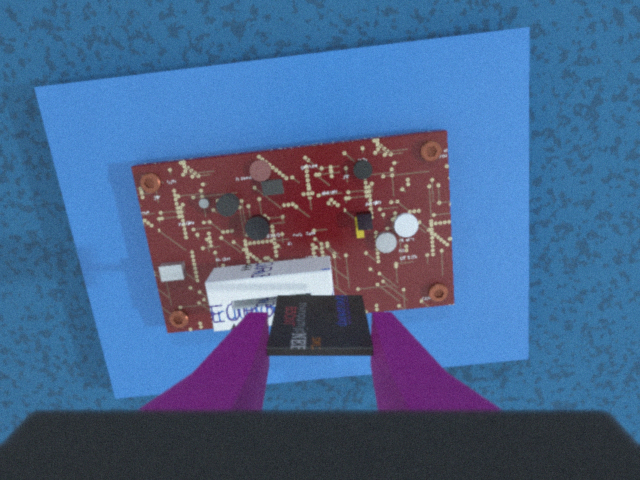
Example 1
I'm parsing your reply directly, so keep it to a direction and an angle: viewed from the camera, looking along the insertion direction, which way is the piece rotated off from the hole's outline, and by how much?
clockwise 6°
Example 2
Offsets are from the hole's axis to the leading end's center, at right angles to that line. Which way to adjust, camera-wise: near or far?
Far.
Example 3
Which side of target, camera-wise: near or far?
Near.
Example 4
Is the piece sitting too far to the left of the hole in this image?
No
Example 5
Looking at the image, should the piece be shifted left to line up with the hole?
Yes
